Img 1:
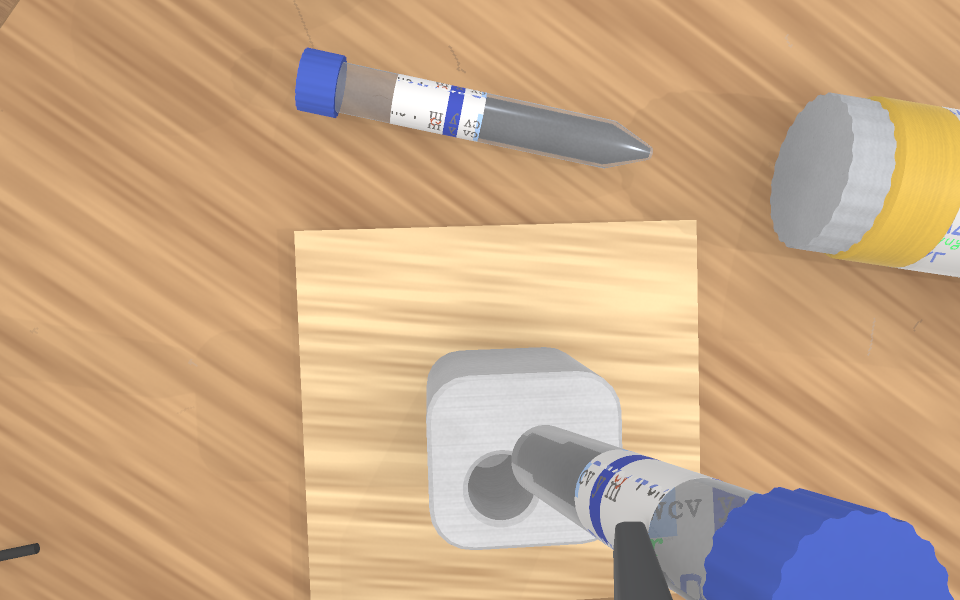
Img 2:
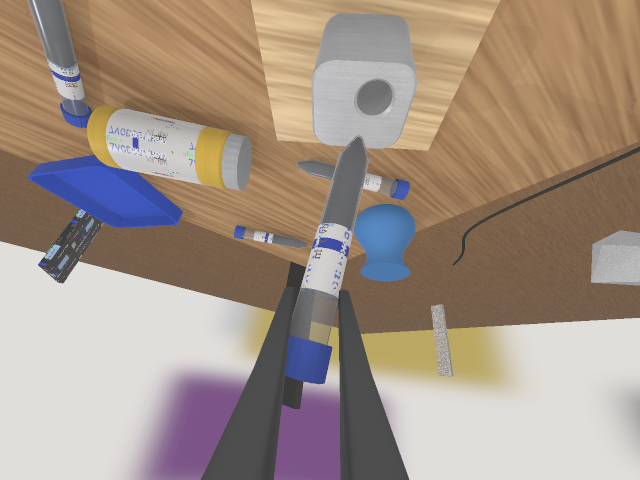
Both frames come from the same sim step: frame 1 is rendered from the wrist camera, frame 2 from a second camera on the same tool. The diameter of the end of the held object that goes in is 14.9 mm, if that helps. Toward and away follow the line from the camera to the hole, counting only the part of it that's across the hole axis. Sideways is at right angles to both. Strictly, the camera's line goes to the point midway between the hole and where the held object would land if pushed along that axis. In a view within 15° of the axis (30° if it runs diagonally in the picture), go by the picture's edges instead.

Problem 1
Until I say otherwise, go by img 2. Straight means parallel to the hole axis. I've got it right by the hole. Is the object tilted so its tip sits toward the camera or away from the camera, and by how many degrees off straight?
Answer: Tip toward the camera, 5°

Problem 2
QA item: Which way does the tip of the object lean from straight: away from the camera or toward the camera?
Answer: The tip leans 5° toward the camera.

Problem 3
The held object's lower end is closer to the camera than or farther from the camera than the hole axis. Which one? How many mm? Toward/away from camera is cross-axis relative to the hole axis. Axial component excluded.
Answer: Farther, 11 mm

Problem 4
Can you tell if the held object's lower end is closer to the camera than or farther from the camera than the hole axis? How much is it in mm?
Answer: Farther, 11 mm

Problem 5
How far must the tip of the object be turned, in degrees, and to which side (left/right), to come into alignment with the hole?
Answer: 9 degrees, left

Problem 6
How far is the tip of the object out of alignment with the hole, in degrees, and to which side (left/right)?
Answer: 9 degrees, right

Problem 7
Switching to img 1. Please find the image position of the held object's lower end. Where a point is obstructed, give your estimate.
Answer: (528, 451)

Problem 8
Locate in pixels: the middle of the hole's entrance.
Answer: (502, 488)

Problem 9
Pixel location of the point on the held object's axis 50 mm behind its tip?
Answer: (609, 491)

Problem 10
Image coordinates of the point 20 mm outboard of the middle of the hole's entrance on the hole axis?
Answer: (511, 516)

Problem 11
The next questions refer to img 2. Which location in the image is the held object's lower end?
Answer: (359, 138)

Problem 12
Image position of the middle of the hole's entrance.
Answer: (374, 100)

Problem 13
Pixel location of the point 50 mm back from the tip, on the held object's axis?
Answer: (337, 223)

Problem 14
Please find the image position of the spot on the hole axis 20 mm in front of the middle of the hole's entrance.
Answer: (374, 126)

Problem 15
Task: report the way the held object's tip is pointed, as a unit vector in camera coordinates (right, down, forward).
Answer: [0.25, -0.90, 0.36]

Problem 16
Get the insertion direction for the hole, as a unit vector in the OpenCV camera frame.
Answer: [0.12, -0.87, 0.48]

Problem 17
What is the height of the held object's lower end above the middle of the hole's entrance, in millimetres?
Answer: 12 mm

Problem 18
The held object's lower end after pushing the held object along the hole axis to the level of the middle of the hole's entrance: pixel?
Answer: (359, 123)

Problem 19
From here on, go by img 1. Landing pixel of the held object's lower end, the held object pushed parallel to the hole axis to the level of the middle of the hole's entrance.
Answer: (521, 439)

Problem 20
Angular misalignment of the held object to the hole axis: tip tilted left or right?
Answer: Left

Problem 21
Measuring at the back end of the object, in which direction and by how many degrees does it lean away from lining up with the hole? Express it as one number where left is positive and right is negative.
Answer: -10°

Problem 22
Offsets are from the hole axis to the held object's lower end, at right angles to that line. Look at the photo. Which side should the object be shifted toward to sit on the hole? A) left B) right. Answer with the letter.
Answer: A

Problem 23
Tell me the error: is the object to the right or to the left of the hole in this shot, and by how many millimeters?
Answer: To the right, 9 millimeters
